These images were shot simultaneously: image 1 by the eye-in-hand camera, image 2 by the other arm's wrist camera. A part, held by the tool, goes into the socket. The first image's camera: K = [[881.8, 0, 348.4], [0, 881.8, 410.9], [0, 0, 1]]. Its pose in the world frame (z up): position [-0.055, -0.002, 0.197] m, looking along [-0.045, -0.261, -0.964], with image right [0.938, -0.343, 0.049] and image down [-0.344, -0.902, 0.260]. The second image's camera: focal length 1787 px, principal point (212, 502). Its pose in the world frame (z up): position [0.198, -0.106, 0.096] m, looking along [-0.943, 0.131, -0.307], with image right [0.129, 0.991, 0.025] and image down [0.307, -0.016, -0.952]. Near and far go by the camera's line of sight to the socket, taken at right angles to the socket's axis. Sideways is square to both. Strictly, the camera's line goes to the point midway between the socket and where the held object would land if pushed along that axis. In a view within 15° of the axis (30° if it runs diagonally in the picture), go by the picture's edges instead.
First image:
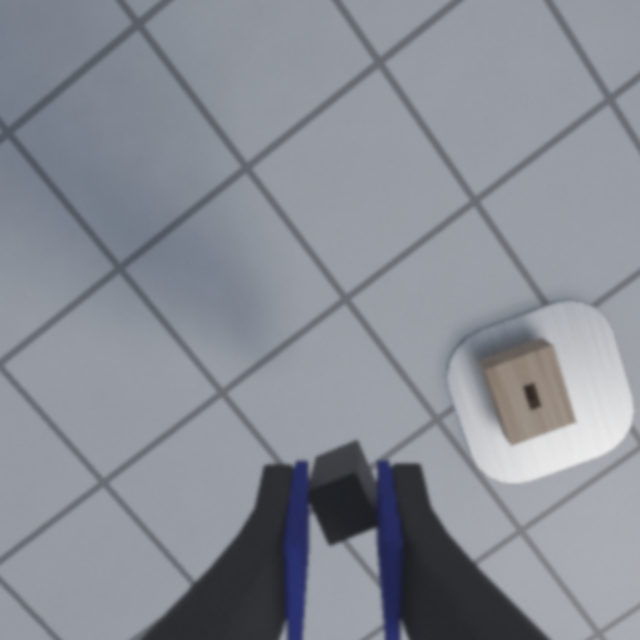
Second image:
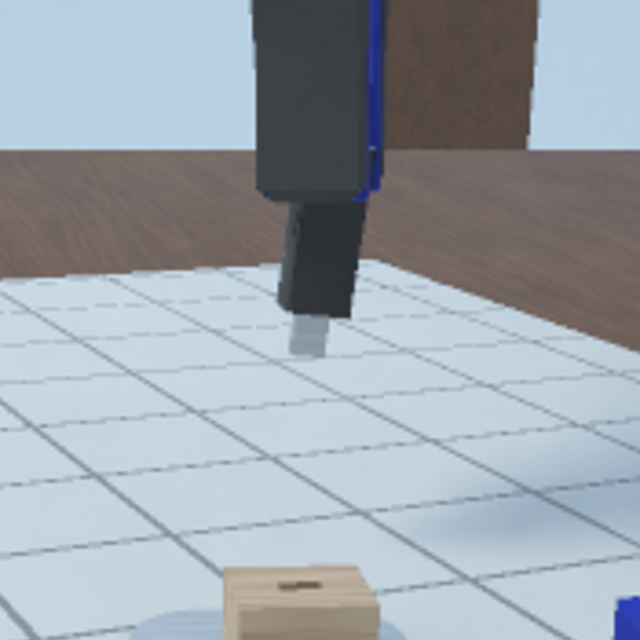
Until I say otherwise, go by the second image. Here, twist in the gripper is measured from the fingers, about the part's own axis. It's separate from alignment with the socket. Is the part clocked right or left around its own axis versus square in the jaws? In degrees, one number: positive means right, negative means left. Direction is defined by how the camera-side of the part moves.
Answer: +23

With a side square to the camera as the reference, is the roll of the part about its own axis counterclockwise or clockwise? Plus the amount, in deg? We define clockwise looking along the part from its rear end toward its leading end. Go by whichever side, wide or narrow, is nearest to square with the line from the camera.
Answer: Hard to tell from this view: somewhere between 9 degrees counterclockwise and 59 degrees counterclockwise. I'd look again from closer, or from another side.

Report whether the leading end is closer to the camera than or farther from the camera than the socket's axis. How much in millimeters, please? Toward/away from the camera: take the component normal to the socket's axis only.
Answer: Farther, 42 mm

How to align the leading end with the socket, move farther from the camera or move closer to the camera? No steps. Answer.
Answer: Closer

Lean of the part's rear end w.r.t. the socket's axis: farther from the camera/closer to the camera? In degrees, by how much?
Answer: Farther, 3 degrees

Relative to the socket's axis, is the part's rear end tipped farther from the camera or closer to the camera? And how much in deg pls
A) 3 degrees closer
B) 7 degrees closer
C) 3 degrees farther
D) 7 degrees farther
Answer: C
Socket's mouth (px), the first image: (532, 396)
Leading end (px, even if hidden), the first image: (347, 463)
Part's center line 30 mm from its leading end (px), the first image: (342, 505)
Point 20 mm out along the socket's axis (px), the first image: (557, 421)
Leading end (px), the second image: (306, 355)
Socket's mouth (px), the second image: (300, 585)
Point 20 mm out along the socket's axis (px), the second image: (306, 443)
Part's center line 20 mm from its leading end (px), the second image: (325, 225)
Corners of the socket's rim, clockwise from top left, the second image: (276, 582), (320, 581), (323, 589), (280, 590)
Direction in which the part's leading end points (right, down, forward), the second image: [-0.13, 0.96, 0.26]
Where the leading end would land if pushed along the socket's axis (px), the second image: (300, 491)
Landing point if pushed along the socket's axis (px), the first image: (342, 431)

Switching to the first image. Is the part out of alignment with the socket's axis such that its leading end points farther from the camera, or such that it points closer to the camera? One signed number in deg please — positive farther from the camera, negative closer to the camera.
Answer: +7

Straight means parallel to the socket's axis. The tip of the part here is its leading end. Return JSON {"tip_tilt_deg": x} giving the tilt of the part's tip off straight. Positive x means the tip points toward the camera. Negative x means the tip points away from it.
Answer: {"tip_tilt_deg": -7}
